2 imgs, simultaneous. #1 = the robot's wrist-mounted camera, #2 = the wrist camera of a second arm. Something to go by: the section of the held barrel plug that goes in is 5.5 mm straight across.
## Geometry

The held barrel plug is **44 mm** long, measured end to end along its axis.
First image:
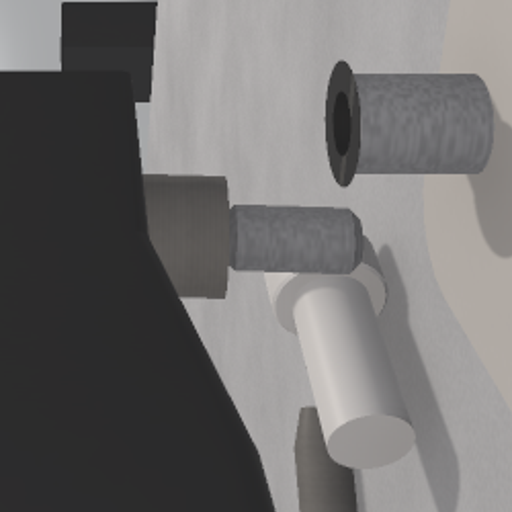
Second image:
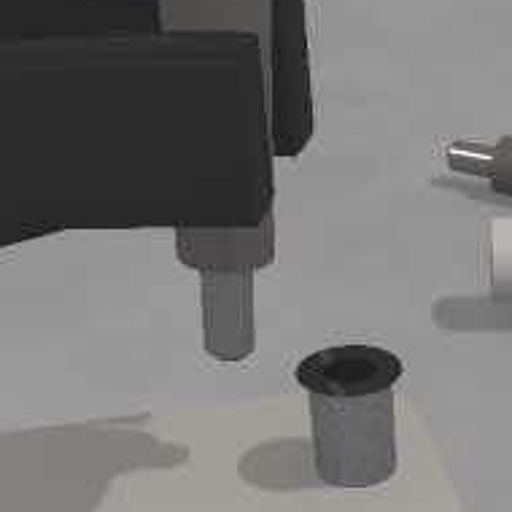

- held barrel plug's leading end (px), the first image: (358,241)
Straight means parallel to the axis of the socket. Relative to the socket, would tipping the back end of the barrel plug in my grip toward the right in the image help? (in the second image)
No
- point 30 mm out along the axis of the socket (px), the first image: (14,123)
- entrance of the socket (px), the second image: (349,370)
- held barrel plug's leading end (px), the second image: (229,353)
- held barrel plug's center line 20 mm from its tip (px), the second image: (221,166)
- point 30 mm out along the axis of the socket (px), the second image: (327,78)
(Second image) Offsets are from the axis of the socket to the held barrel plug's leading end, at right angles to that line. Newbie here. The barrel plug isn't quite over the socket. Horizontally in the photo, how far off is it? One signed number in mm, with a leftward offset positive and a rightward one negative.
+12.7 mm
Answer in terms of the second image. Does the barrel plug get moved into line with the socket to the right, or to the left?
right
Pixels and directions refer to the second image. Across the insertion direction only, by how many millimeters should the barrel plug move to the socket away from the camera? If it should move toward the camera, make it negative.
-3.7 mm
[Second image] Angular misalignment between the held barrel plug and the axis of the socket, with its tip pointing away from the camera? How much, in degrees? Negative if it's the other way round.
-1
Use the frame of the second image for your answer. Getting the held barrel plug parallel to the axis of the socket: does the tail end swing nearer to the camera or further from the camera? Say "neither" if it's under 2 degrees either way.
neither
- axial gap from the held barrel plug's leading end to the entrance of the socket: 1.3 mm
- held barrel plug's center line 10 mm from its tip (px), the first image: (236,237)
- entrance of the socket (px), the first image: (342,123)
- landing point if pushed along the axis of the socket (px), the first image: (374,241)
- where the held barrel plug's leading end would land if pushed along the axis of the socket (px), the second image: (231,364)
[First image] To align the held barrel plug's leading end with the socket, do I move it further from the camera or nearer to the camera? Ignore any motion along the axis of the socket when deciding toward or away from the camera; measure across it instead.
further
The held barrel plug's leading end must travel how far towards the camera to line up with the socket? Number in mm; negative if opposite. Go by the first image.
-8.5
